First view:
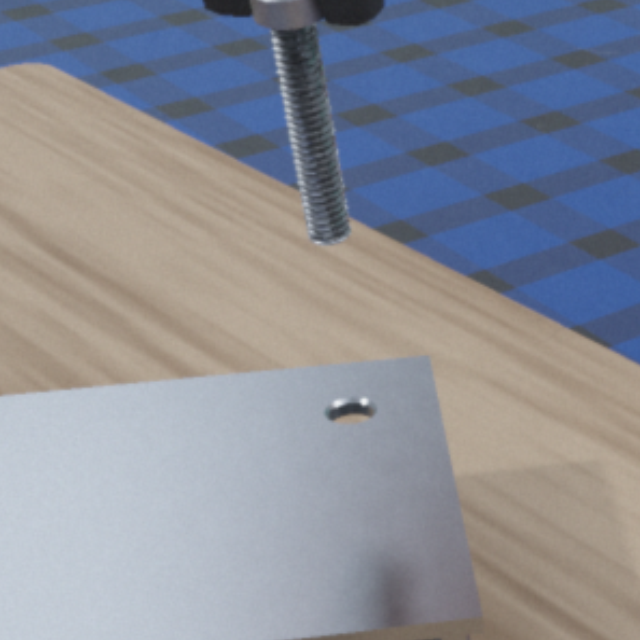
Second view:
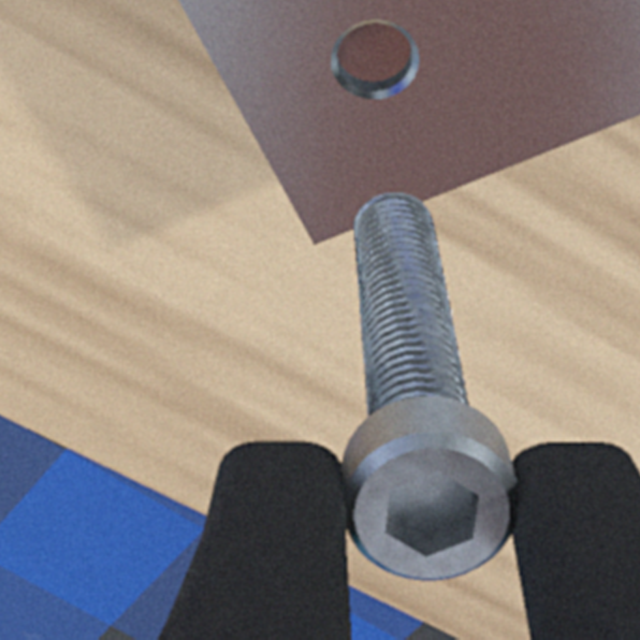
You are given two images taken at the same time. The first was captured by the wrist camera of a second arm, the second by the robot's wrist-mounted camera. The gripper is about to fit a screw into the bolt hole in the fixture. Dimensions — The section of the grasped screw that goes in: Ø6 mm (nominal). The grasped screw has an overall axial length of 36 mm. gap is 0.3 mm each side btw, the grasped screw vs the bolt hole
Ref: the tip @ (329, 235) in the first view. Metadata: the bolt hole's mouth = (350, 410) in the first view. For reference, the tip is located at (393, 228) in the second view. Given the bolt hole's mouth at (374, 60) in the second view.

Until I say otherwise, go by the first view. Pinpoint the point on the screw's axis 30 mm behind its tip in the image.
(293, 28)

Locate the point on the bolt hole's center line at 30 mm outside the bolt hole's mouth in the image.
(329, 217)

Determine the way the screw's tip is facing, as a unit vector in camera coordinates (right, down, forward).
[0.03, 0.76, 0.65]

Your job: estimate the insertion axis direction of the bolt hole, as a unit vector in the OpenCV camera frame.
[0.00, 0.83, 0.55]

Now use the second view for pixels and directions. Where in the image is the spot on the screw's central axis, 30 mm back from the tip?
(423, 450)

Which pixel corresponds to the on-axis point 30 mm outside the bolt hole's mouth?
(392, 246)

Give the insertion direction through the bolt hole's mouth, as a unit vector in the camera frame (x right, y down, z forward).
[0.01, -0.51, 0.86]

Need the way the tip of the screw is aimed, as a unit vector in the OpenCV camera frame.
[0.01, -0.39, 0.92]

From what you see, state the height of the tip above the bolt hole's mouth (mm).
27.3 mm

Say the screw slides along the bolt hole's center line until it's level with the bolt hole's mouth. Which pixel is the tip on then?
(377, 61)

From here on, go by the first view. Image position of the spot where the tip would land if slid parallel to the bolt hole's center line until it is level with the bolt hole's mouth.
(349, 410)

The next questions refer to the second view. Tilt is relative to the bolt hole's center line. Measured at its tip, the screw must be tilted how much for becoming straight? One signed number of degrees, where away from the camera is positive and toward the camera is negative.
-7.2°

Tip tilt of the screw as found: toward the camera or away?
As found, the tip is tilted 7.2° away from the camera.

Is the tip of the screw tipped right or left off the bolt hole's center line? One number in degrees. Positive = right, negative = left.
-0.8

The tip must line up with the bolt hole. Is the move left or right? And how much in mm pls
left, 0.2 mm

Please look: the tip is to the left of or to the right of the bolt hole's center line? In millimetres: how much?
right, 0.2 mm

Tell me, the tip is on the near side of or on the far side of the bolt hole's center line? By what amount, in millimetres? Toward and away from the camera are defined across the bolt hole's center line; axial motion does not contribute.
far side, 0.1 mm
